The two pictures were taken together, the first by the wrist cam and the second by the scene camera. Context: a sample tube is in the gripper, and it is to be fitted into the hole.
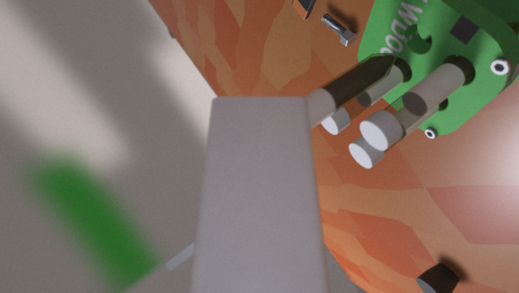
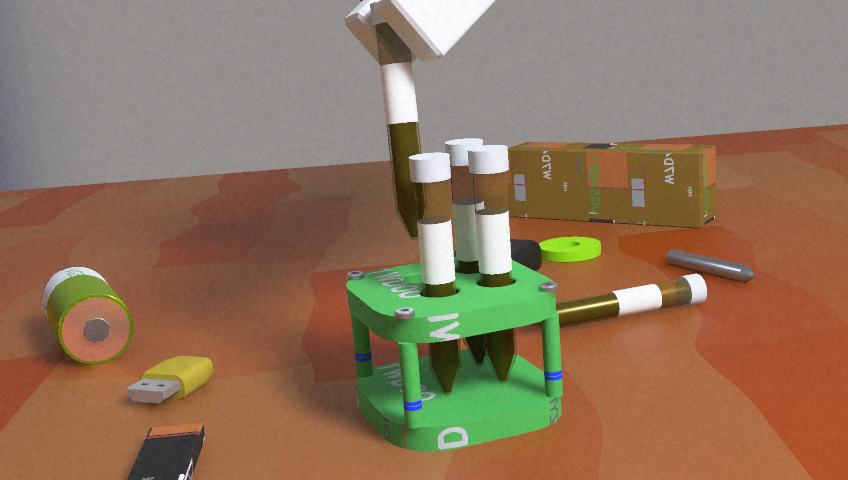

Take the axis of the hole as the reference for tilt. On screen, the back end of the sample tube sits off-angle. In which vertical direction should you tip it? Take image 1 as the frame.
Down
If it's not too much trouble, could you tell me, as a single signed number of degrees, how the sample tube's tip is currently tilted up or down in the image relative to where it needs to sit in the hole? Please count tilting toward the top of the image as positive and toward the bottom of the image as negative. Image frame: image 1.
-2°
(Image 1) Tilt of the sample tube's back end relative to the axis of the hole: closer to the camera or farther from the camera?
closer
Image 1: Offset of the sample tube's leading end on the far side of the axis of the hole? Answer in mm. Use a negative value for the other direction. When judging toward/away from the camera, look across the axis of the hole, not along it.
0
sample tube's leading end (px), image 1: (393, 56)
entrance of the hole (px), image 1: (417, 39)
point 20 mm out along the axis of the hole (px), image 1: (376, 68)
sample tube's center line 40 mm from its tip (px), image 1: (311, 110)
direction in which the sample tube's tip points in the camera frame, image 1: [0.78, -0.52, 0.35]
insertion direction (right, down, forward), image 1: [0.80, -0.57, 0.18]
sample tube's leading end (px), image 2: (415, 239)
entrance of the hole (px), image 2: (418, 277)
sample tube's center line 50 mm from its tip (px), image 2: (396, 70)
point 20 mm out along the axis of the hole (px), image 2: (413, 212)
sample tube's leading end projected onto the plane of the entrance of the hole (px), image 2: (418, 277)
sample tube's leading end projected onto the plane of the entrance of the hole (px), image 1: (417, 39)
